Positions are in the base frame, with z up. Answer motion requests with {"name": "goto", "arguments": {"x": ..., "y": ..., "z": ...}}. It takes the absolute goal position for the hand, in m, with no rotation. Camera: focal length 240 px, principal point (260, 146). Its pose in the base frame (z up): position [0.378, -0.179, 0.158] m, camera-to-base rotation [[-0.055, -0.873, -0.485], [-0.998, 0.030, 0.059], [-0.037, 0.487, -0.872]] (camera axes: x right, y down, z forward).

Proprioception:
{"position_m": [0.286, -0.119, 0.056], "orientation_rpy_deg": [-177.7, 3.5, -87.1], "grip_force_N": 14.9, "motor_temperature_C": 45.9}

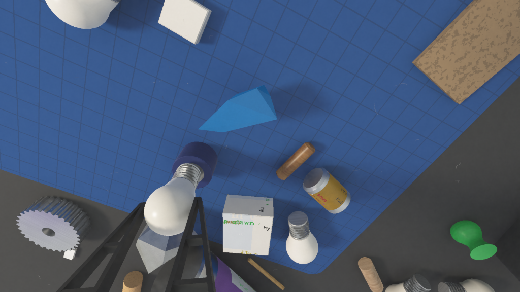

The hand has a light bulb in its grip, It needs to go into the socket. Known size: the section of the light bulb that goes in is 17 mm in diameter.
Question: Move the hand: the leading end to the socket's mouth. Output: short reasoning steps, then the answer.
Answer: Now at [0.286, -0.119, 0.056]
Move by [-0.003, 0.000, -0.003]
x: 0.286 - 0.003 = 0.283
y: -0.119 + 0.000 = -0.119
z: 0.056 - 0.003 = 0.053
Answer: {"name": "goto", "arguments": {"x": 0.283, "y": -0.119, "z": 0.053}}
